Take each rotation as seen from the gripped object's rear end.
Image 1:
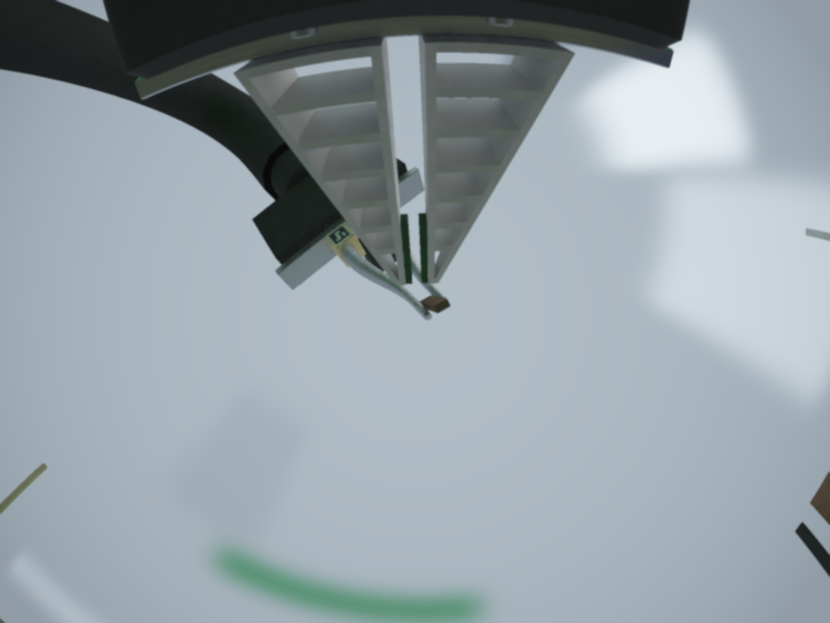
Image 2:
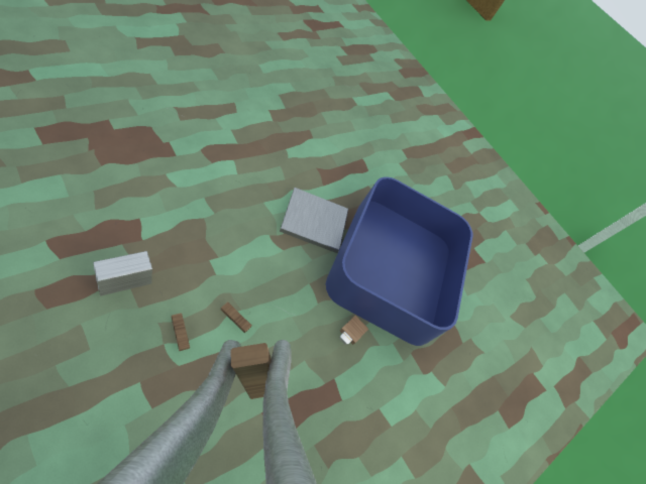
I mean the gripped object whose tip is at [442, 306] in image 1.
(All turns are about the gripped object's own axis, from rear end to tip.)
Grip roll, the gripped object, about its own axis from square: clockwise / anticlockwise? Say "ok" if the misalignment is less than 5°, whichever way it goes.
anticlockwise
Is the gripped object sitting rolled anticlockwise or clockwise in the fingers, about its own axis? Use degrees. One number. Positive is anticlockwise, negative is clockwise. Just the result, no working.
10
